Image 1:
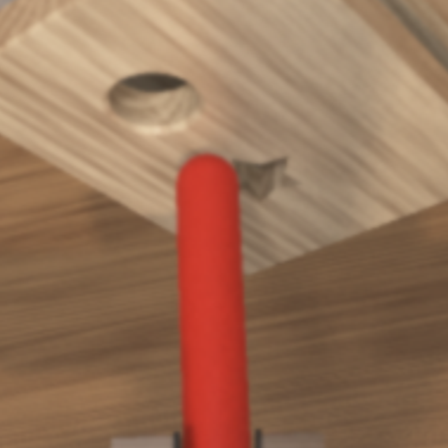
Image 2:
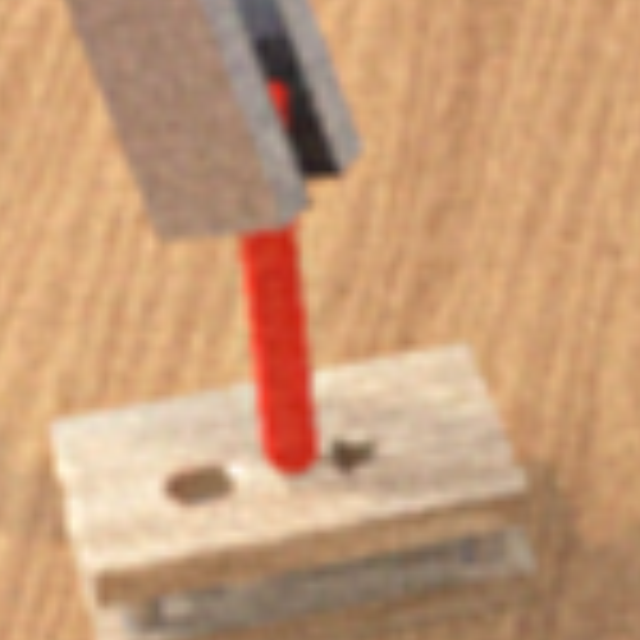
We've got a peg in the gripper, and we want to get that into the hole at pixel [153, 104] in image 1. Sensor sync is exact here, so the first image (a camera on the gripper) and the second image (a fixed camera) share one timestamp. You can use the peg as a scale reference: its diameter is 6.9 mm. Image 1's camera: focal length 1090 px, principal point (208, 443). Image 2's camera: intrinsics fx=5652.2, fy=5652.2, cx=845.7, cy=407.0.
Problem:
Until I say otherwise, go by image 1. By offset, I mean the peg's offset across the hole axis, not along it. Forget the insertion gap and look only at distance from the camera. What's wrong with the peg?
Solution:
Too far from the camera.
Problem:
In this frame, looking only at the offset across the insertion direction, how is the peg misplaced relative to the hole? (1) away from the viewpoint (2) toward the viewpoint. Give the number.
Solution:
1
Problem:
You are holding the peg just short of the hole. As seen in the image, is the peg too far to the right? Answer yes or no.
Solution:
Yes
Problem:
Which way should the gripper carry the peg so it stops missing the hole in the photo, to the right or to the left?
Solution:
It should carry it to the left.
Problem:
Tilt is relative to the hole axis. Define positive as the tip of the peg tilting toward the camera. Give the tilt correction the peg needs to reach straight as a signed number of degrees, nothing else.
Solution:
-2
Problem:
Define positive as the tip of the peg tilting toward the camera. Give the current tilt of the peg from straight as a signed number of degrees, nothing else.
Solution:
2
